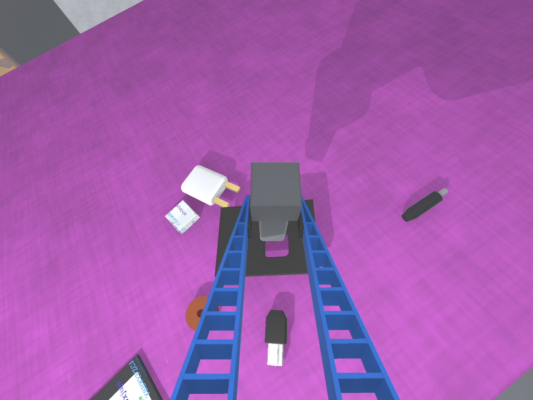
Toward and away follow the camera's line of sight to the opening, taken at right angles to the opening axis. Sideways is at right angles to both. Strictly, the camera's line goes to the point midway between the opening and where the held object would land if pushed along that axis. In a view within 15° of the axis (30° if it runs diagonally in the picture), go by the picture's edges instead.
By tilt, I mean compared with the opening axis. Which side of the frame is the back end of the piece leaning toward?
Right

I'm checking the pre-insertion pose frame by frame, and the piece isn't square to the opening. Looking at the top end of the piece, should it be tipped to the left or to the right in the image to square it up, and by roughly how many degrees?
To the left, about 10°

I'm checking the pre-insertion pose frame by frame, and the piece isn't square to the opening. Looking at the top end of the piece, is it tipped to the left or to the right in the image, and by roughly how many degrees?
To the right, about 10°

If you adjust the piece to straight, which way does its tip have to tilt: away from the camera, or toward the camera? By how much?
Toward the camera, 7 degrees

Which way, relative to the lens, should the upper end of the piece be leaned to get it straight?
Away from the lens

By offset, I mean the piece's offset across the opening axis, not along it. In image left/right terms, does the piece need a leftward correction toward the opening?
Yes

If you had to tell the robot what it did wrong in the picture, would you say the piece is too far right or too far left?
I'd say it's too far right.

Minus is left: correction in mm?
-3 mm
